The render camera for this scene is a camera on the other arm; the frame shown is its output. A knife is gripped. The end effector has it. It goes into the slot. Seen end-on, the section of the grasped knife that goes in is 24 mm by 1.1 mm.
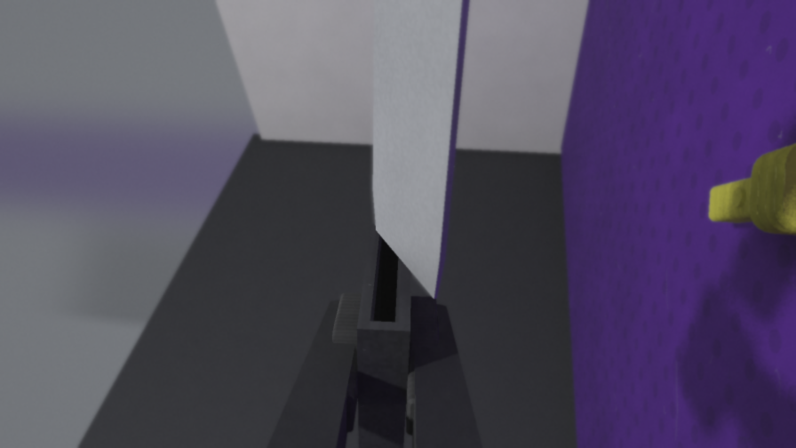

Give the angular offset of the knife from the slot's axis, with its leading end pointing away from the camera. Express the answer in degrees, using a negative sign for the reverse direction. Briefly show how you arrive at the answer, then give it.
Leading end at (403, 260)
30 mm back along its center line: (411, 88)
If it were straight, that would be at (411, 88)
The difference has a component of 0.0 px away from the camera
At about 2.13 px/mm, that's 0.0 / 2.13 = 0.0 mm
Its tail end leans asin(0.0 / 30) = 0° that way
So: 0
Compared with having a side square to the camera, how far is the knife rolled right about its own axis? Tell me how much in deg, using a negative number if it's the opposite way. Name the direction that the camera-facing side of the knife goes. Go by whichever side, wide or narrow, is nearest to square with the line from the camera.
28
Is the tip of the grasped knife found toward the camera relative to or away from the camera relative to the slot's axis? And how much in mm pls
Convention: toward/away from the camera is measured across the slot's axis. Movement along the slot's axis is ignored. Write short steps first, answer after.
Leading end at (403, 260), slot at (388, 270)
Gap along the axis ≈ 4.5 mm
Pushed straight in, it lands at (402, 281)
Its miss has a component of 10.9 px toward the camera
Scale that way ≈ 3.38 px/mm
Offset = 10.9 / 3.38 = 3.2 mm
So: toward, 3.2 mm
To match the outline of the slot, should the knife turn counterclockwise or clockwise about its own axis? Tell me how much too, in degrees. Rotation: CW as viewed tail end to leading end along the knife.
clockwise, 28°
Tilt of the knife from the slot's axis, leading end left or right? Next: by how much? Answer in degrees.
0°
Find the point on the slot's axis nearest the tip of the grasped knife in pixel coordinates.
(388, 249)
